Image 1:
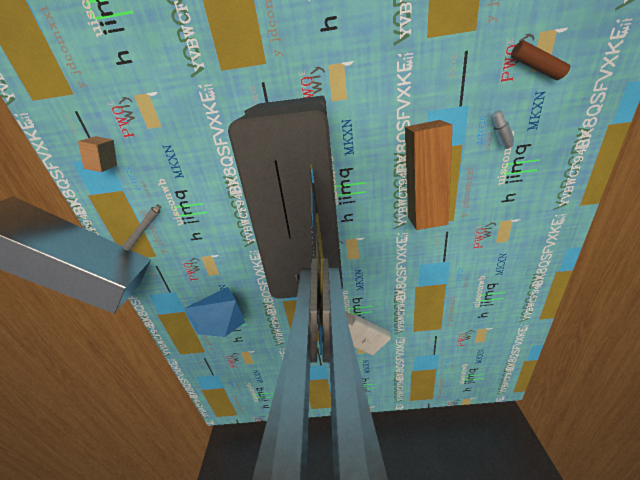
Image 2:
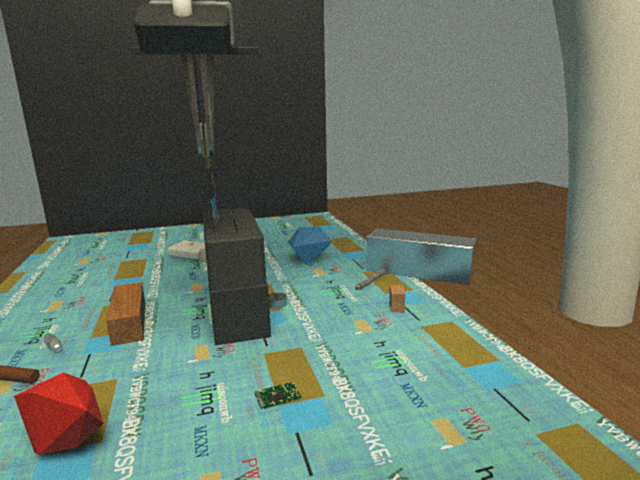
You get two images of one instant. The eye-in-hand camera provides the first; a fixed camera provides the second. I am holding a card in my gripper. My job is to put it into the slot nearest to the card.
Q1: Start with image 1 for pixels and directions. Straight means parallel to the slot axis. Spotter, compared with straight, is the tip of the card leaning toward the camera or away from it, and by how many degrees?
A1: Toward the camera, 4°
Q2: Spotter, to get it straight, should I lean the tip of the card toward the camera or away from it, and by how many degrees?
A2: Away from the camera, 4°
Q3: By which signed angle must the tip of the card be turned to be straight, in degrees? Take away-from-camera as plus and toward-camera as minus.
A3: +4°
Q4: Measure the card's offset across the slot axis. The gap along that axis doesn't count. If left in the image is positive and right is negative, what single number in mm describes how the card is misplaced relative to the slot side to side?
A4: -18.1 mm
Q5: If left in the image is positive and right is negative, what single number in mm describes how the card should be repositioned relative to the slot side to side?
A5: +18.1 mm
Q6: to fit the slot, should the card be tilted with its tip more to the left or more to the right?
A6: right
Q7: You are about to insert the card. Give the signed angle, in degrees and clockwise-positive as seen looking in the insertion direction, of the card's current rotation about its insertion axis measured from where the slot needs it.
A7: +6°
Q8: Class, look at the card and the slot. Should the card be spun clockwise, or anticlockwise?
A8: anticlockwise
